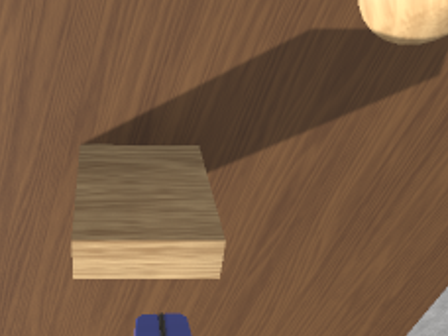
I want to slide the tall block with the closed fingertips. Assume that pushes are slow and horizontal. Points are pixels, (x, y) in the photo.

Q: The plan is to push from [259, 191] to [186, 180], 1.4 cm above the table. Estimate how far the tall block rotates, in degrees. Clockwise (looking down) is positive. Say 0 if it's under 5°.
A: 0
